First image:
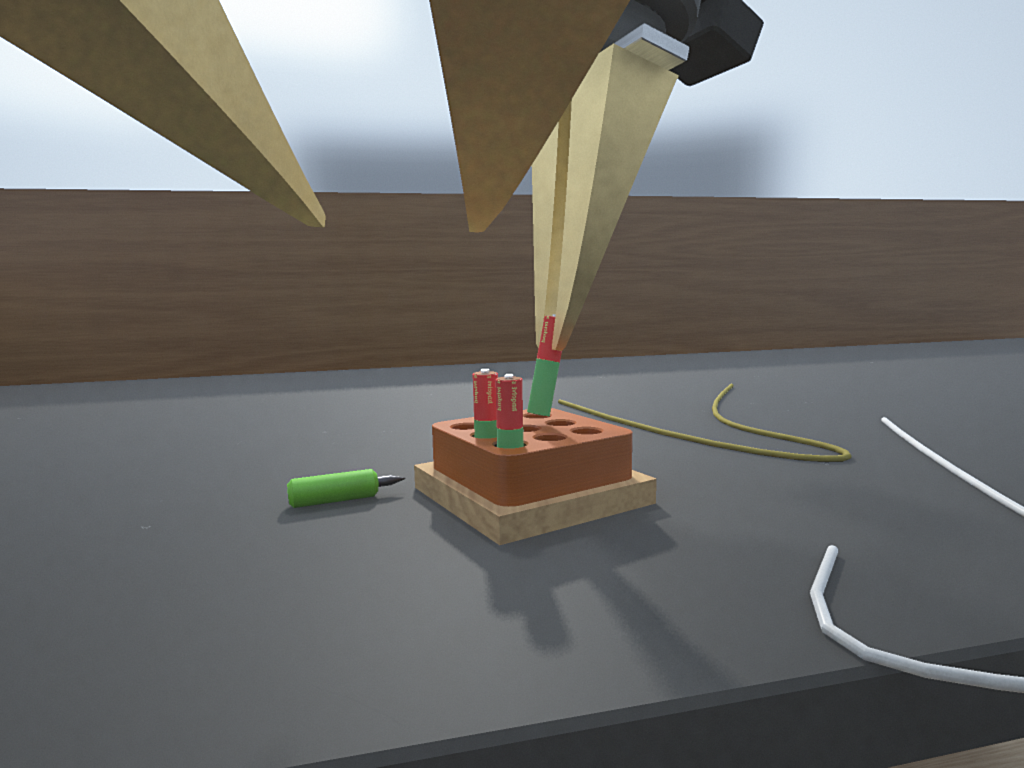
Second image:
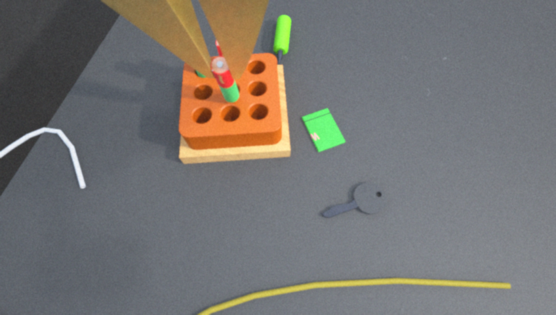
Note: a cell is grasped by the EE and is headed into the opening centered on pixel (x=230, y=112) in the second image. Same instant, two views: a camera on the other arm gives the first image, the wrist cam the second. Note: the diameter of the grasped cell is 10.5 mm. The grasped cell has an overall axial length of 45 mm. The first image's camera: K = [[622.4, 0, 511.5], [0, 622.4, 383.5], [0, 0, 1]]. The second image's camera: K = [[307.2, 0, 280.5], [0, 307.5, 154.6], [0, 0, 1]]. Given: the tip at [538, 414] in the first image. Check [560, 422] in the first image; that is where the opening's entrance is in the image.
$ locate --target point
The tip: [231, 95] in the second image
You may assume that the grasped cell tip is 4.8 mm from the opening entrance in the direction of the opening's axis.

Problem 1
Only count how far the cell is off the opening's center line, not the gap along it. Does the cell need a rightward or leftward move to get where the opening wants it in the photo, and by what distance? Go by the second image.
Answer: Leftward, 4.2 mm

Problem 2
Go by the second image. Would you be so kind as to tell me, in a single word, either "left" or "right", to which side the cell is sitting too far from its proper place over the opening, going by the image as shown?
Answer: right

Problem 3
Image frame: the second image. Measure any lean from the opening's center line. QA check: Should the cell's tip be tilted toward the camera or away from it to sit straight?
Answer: The tip should be tilted 13.8° toward the camera.

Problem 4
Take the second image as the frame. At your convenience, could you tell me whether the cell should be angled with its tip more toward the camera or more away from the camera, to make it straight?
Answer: Toward

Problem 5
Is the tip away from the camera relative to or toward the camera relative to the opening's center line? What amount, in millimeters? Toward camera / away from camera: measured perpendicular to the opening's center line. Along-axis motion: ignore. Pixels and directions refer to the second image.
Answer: 10.2 mm away
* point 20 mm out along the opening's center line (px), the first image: [560, 379]
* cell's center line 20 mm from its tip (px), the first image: [546, 370]
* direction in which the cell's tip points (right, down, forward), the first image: [-0.18, 0.98, 0.02]
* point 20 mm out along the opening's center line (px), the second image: [224, 95]
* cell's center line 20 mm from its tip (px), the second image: [226, 83]
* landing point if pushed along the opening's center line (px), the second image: [232, 99]
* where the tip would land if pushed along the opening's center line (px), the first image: [538, 424]

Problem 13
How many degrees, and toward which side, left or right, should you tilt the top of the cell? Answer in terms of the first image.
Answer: 11.0 degrees, left

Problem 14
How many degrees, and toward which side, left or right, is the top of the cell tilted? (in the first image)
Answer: 11.0 degrees, right

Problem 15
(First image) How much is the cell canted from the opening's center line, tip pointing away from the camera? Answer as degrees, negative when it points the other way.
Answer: -8.7
